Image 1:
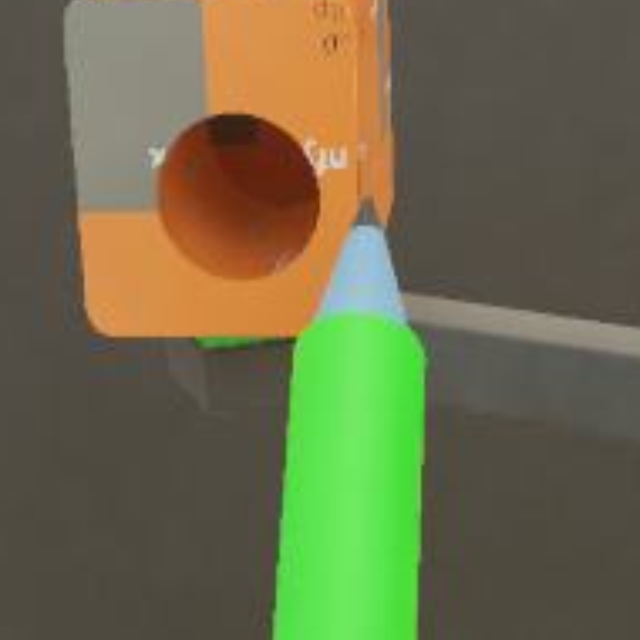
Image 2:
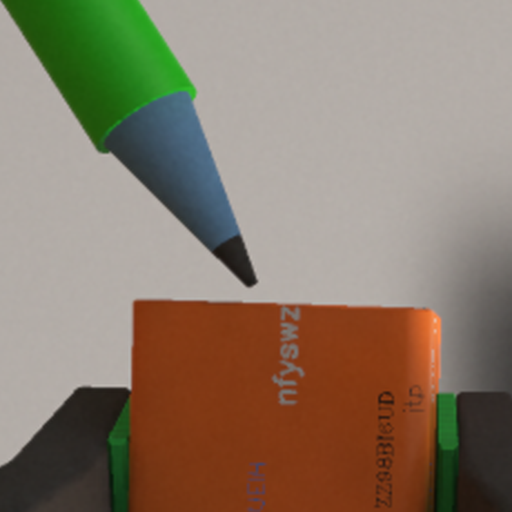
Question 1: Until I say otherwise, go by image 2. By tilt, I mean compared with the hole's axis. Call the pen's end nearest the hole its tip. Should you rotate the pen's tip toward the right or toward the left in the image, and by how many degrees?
Toward the left, 34.0°
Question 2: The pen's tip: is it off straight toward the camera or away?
Toward, by 7.2°.
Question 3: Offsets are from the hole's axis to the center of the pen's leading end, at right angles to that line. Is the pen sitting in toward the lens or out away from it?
in
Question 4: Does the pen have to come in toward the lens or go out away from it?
out
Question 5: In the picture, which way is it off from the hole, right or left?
left
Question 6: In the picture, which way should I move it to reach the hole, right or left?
right
